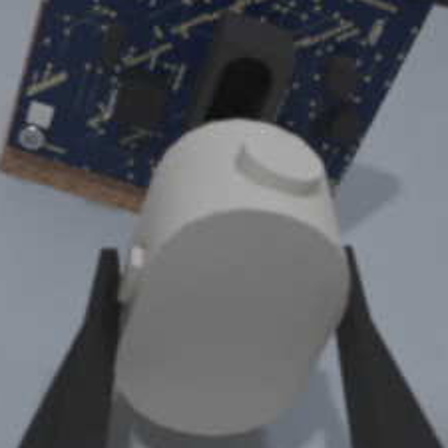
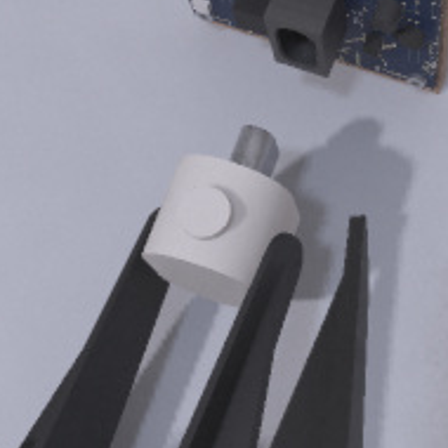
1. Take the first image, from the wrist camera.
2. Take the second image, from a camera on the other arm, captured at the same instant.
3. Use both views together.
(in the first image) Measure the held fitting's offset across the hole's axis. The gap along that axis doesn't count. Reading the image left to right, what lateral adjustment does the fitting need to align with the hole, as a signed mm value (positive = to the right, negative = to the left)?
+3.7 mm
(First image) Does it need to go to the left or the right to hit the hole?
right
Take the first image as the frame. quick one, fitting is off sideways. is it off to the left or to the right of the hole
to the left
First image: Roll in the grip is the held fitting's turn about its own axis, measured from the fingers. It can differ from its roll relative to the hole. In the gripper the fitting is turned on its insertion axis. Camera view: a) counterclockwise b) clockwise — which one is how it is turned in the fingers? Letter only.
b
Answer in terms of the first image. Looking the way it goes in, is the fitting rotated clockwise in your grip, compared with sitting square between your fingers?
Yes
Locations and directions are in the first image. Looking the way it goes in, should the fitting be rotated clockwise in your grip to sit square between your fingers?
No
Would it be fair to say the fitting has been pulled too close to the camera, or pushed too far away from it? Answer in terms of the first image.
pushed
